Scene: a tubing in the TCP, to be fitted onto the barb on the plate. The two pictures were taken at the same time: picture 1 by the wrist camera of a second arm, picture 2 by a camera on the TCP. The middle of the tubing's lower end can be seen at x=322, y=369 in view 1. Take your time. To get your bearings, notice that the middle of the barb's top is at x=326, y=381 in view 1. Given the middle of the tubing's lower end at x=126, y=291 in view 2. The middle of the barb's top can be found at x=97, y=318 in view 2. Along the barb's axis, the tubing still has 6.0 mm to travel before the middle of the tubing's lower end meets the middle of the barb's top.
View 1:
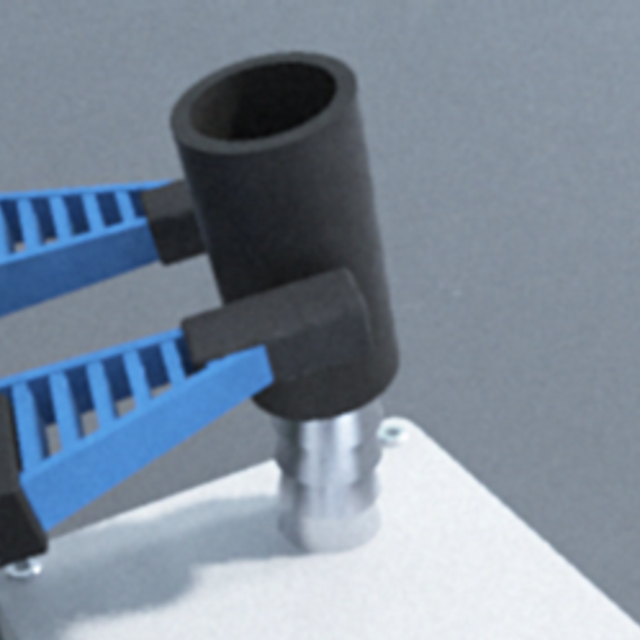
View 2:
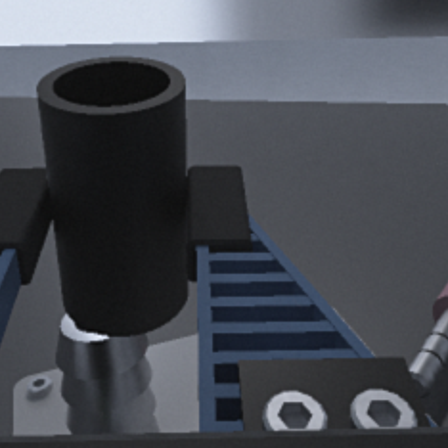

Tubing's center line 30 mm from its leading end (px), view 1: x=278, y=171
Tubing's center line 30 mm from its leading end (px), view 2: x=115, y=135
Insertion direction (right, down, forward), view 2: [0.09, 0.96, 0.26]
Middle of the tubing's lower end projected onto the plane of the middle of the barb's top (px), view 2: x=130, y=322
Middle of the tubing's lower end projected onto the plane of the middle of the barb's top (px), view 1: x=323, y=406

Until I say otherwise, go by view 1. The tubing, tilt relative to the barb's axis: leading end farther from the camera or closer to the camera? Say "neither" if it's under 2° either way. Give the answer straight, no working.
Farther

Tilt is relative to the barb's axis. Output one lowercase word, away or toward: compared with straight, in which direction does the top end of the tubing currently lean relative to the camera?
toward

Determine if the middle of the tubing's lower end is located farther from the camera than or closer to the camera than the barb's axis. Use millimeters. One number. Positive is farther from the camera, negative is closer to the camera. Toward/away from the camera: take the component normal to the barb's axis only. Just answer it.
-6.3

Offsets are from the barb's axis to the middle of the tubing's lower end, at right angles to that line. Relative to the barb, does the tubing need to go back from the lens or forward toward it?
Back from the lens, 6.3 mm.

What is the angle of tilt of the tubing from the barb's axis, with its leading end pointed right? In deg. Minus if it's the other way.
8.5

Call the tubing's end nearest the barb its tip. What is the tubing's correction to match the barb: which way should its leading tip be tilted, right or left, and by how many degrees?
Left, 8.5 degrees

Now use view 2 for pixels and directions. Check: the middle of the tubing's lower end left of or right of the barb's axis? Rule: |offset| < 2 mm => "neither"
Right

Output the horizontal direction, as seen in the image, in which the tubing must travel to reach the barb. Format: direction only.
left
